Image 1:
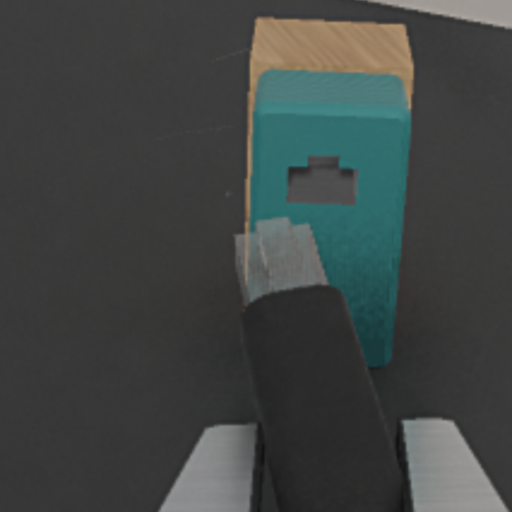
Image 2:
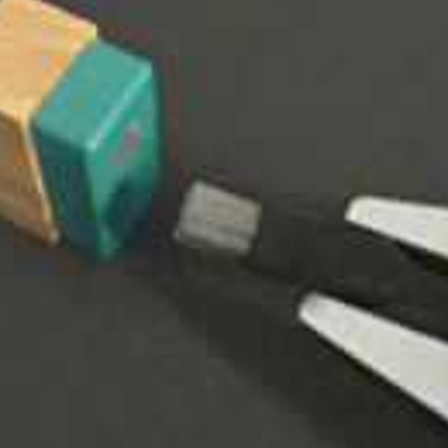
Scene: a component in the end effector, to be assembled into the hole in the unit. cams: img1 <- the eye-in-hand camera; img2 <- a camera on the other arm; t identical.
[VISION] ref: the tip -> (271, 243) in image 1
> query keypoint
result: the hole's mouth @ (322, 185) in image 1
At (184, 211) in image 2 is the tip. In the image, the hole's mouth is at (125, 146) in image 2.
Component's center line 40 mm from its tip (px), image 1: (332, 467)
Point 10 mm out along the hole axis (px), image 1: (322, 214)
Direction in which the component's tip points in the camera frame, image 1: [-0.28, -0.61, 0.75]
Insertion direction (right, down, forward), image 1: [-0.06, -0.36, 0.93]
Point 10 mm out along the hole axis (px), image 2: (164, 165)
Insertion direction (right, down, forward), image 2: [-0.88, -0.36, 0.30]
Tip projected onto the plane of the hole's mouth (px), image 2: (106, 173)
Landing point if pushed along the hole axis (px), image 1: (276, 185)

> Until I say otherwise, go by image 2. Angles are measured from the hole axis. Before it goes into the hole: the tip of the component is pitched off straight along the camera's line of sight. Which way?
Toward the lens

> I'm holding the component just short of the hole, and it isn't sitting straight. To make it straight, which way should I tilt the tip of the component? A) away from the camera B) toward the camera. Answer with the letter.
A

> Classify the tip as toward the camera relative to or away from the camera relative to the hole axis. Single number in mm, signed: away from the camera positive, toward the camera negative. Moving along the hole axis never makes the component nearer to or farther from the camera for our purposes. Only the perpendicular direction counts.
-3

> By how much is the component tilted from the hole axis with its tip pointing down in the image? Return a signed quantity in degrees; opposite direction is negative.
+5

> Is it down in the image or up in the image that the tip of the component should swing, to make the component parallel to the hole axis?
Up

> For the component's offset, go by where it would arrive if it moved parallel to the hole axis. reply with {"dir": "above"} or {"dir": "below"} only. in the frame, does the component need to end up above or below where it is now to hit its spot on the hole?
{"dir": "above"}
